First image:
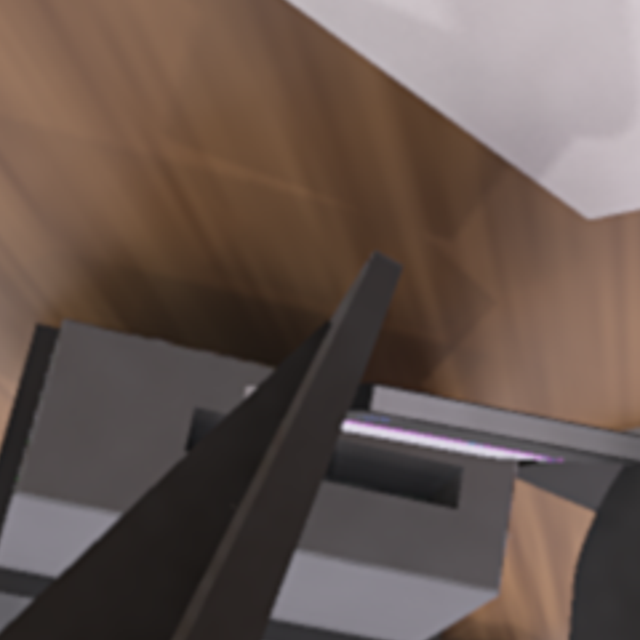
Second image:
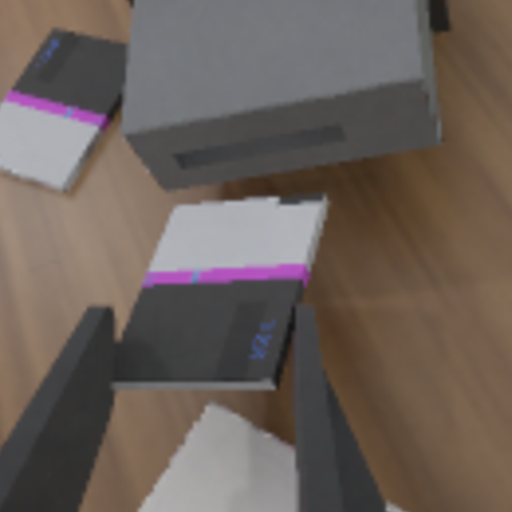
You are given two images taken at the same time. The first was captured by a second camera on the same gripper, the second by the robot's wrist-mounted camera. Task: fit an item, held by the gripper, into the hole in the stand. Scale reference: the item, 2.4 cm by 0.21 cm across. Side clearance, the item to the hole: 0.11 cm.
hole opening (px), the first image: (328, 459)
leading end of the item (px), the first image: (371, 422)
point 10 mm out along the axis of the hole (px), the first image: (353, 430)
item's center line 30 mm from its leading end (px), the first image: (511, 426)
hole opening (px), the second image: (258, 147)
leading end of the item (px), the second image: (250, 203)
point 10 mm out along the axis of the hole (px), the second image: (258, 204)
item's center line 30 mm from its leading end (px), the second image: (192, 372)
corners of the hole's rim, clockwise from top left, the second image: (171, 154), (340, 123), (347, 140), (182, 169)
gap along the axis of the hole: 9 mm
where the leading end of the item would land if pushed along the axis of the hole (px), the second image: (250, 154)
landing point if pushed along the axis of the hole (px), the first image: (348, 448)
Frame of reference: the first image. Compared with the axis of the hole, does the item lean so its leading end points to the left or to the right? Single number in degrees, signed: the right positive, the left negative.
-8
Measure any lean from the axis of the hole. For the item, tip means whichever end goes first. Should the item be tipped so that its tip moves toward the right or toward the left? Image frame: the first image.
Its tip should move toward the right.
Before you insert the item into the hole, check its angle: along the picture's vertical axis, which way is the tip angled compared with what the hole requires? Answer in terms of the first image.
Up
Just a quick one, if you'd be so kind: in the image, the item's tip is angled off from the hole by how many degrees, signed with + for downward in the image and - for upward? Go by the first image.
-15°
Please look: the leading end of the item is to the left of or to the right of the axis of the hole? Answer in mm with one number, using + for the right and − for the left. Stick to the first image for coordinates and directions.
2
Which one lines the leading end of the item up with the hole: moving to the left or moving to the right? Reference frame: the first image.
left
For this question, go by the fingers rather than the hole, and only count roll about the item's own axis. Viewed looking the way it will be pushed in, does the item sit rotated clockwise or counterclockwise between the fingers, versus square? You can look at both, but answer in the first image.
counterclockwise
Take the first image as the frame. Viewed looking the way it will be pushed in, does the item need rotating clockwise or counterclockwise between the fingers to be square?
clockwise
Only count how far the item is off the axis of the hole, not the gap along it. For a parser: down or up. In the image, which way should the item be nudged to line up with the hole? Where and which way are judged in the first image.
down
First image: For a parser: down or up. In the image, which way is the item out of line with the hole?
up
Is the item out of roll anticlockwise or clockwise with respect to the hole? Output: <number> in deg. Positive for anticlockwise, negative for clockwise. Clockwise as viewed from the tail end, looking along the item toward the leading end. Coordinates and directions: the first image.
4
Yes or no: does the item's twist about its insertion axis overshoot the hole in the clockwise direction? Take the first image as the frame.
No
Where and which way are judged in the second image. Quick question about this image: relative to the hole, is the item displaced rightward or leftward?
It's displaced leftward.
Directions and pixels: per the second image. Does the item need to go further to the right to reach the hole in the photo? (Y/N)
Y
